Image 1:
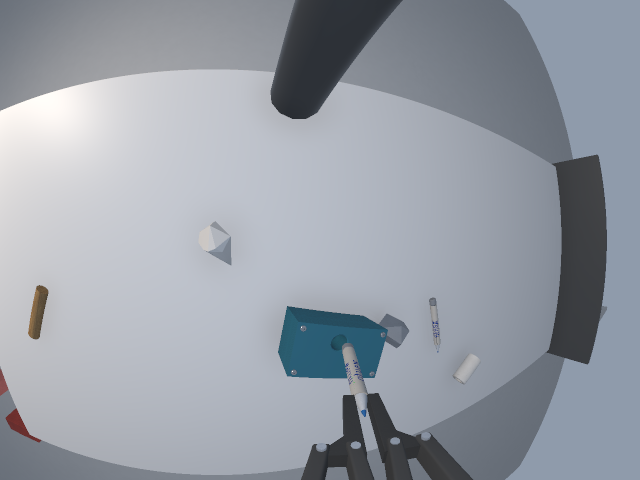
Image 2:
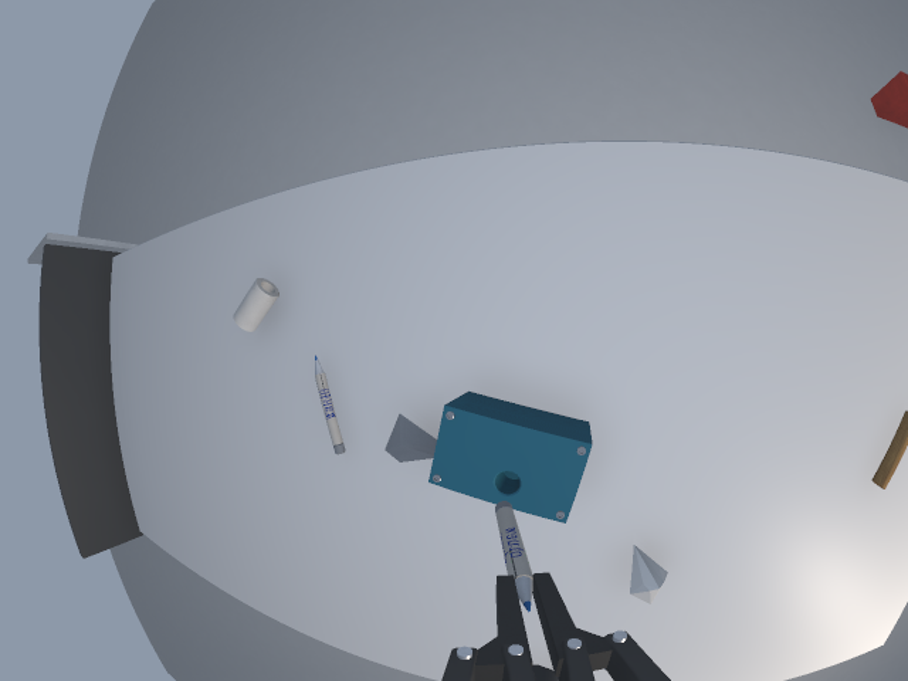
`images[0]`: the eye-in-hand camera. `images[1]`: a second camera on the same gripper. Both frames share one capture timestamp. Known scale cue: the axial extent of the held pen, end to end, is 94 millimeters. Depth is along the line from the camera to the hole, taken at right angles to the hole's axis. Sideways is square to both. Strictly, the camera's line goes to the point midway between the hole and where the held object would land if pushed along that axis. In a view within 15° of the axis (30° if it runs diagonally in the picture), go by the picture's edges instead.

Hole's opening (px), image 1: (339, 343)
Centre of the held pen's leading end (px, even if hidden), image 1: (347, 347)
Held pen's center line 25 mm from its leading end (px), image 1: (350, 360)
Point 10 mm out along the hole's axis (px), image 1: (343, 347)
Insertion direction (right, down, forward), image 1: [-0.28, 0.01, 0.96]
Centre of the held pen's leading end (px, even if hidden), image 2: (503, 507)
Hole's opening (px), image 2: (507, 483)
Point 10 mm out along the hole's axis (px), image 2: (504, 489)
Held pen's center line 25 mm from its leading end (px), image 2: (508, 527)
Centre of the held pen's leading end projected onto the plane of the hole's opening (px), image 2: (510, 491)
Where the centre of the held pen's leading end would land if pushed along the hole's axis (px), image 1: (337, 338)
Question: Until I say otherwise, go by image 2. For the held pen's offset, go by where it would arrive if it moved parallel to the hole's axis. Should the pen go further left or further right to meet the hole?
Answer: left
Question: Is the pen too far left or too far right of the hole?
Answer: right
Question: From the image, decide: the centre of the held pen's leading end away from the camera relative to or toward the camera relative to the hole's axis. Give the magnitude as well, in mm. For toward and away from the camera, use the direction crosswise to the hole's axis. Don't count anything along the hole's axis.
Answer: 4.6 mm away
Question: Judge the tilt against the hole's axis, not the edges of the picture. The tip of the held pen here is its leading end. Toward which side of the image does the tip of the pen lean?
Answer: Left
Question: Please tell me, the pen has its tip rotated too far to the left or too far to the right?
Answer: Too far to the left.
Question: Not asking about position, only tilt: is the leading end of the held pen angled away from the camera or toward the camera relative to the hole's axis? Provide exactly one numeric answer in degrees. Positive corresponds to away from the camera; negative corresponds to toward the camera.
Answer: 7
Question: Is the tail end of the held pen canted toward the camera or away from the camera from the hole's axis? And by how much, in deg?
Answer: 7° toward
